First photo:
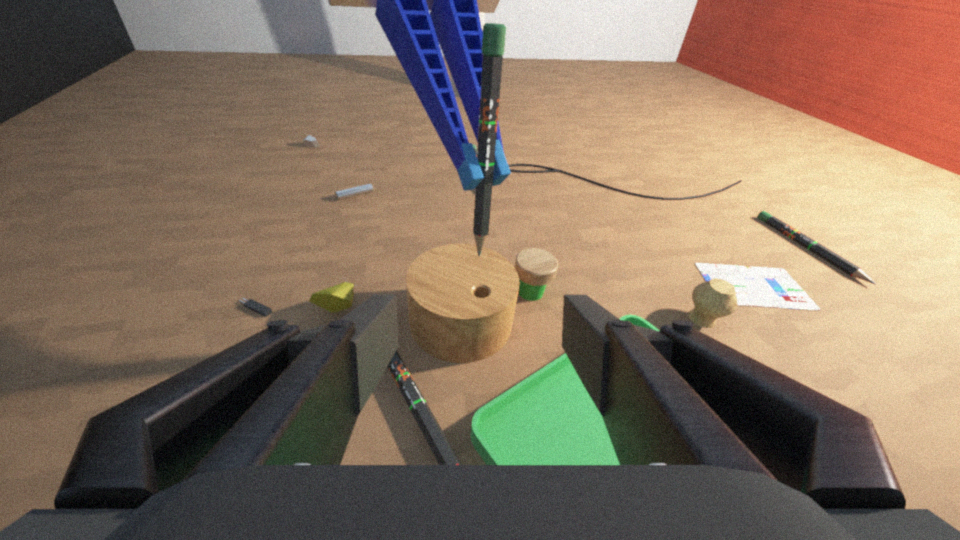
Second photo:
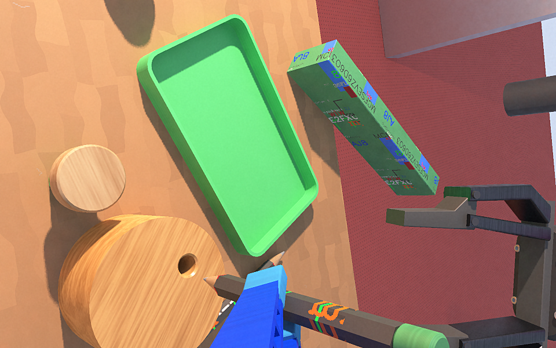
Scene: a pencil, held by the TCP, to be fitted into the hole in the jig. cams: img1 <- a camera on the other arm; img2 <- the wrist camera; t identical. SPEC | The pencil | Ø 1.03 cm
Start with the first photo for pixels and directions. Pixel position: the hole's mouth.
(481, 291)

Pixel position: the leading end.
(479, 256)

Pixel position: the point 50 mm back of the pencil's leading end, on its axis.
(484, 179)

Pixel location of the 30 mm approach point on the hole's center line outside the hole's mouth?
(484, 254)

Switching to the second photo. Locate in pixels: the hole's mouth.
(188, 265)

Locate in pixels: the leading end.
(204, 278)

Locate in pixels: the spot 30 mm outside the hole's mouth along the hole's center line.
(222, 273)

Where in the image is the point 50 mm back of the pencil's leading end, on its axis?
(268, 299)

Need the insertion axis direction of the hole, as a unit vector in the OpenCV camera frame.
[-0.70, 0.04, 0.72]

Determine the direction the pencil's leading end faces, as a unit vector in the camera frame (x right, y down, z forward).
[-0.64, 0.03, 0.77]

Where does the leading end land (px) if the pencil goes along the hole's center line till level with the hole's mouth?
(177, 272)

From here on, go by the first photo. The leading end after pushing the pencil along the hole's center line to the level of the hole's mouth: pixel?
(476, 284)

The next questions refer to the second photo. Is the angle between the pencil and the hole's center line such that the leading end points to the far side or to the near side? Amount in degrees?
Far side, 4°

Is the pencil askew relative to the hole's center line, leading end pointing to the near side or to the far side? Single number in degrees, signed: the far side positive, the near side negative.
4

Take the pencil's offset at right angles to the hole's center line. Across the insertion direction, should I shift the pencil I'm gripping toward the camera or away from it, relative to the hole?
I should shift it away from the camera.

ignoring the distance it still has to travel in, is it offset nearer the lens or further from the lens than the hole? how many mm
nearer the lens, 5 mm

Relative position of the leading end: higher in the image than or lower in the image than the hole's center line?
Lower

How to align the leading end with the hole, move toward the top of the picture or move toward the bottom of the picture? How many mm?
Up, 5 mm

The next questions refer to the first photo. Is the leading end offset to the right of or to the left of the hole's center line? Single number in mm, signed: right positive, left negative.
-3

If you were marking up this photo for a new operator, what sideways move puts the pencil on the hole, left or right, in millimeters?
Right, 3 mm
